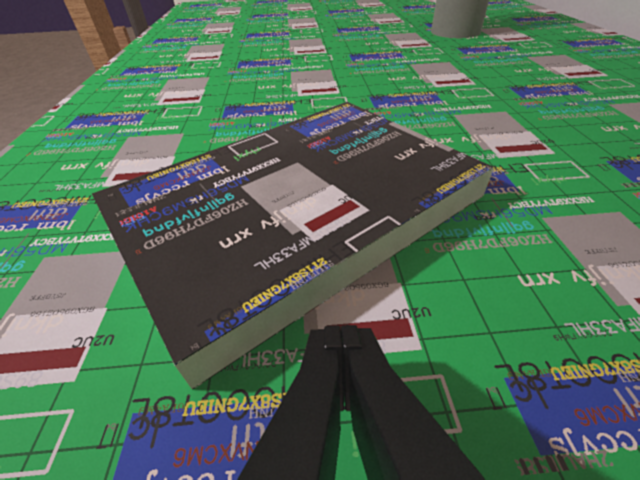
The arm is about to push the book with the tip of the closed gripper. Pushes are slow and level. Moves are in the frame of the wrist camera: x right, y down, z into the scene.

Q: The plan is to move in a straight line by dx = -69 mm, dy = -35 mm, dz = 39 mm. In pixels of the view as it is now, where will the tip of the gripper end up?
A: [198, 258]

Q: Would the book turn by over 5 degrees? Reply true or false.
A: true

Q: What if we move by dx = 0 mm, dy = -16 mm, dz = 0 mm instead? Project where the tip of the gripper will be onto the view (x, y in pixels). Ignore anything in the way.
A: [341, 311]

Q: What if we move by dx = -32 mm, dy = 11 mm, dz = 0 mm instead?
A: [259, 382]

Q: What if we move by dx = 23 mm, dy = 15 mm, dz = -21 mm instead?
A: [416, 424]

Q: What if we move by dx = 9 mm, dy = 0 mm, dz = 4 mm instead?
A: [362, 351]
